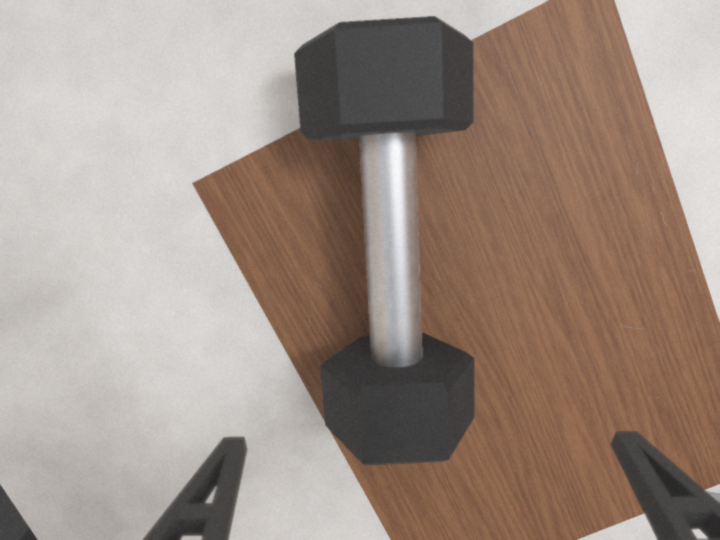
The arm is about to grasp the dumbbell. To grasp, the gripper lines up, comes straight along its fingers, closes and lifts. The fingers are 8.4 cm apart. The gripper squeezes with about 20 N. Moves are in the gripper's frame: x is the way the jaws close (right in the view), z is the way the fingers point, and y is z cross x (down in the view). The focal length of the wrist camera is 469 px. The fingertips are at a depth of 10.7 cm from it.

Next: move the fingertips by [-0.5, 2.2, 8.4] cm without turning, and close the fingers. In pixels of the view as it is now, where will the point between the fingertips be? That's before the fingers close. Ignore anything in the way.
[385, 299]

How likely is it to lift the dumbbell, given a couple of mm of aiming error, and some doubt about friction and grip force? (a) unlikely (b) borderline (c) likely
a

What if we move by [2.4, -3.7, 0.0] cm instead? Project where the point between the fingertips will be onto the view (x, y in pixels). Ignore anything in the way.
[570, 309]

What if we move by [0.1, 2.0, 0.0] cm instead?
[428, 492]

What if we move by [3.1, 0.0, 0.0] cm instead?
[564, 438]

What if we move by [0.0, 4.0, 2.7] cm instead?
[410, 448]
